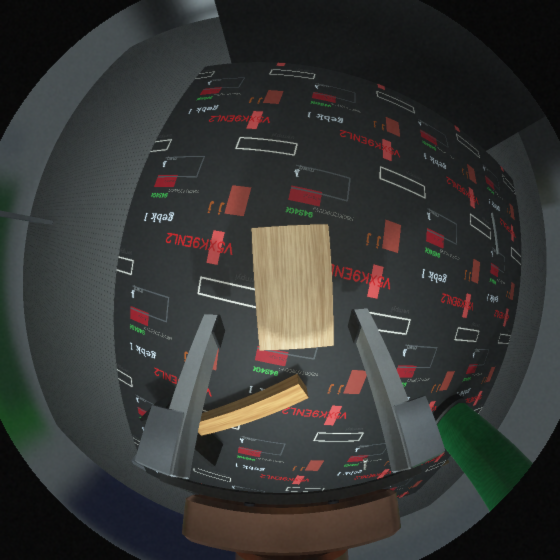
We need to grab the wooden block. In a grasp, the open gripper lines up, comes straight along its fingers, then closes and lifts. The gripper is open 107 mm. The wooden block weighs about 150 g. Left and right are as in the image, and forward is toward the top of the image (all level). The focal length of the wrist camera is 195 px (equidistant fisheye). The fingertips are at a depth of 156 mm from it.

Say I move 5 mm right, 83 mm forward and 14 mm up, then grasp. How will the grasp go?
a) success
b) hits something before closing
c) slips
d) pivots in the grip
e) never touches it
e
